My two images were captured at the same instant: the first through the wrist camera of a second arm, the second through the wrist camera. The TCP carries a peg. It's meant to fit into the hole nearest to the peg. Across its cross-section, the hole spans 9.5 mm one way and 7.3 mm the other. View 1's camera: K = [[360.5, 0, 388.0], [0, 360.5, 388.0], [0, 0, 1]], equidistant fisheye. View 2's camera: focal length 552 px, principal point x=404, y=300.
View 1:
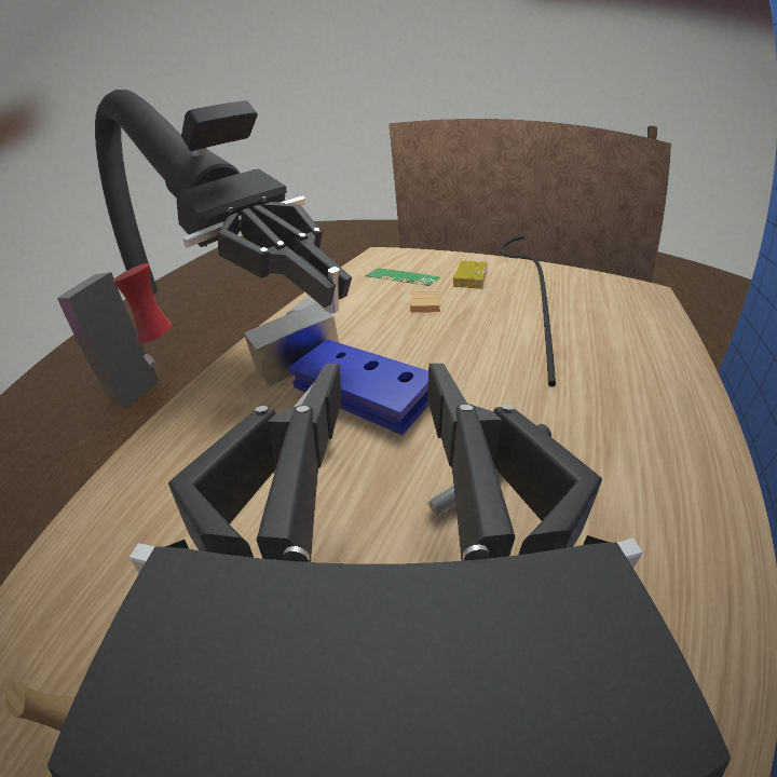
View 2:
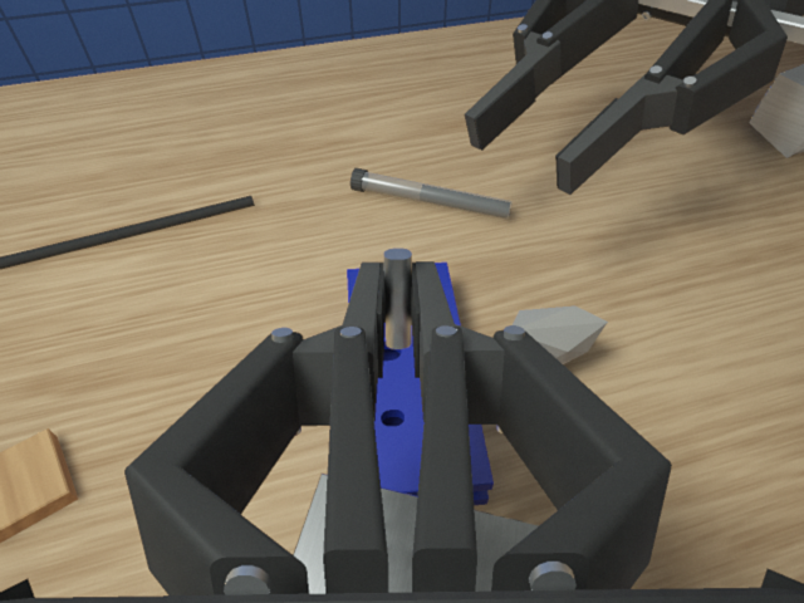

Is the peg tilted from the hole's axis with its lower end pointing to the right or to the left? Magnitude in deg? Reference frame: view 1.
Left, 8°

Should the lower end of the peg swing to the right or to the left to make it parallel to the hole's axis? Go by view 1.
Right

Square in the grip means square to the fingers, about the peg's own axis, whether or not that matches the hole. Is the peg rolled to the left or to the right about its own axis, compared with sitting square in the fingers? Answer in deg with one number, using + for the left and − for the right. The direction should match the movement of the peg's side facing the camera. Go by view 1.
0

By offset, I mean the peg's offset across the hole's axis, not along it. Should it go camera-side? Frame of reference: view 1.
No.

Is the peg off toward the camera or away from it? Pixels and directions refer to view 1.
toward

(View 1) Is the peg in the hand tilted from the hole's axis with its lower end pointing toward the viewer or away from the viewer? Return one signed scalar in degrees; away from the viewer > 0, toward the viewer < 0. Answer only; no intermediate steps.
11

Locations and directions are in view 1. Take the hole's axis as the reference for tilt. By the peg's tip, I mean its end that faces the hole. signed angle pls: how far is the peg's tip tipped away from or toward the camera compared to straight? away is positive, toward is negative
+11°
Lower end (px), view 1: x=333, y=310
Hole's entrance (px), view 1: x=340, y=355
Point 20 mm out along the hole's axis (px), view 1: x=336, y=334
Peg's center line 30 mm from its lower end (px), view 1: x=333, y=275
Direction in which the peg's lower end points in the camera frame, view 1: [-0.09, 0.67, 0.73]
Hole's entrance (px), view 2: x=392, y=417
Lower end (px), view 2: x=398, y=342
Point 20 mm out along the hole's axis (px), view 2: x=391, y=391
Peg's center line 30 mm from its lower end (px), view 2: x=397, y=267
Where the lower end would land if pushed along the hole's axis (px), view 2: x=399, y=406
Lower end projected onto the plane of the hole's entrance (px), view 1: x=342, y=358

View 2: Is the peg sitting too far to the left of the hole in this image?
No
